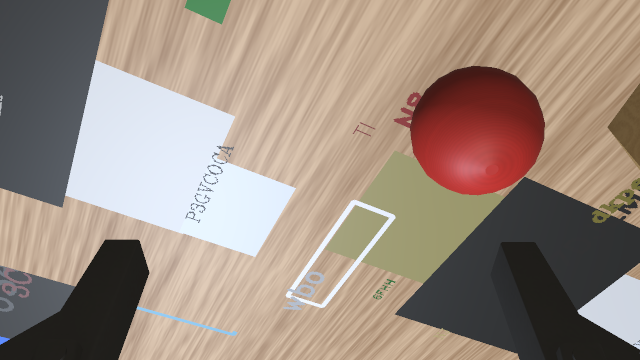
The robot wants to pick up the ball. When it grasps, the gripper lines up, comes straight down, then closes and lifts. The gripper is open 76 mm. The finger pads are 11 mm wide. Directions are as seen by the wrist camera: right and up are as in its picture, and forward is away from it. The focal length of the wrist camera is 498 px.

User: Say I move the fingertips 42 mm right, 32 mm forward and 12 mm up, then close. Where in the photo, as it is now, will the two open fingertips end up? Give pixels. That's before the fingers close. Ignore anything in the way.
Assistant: [333, 195] and [603, 196]

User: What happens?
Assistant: It slips out as the fingers close.
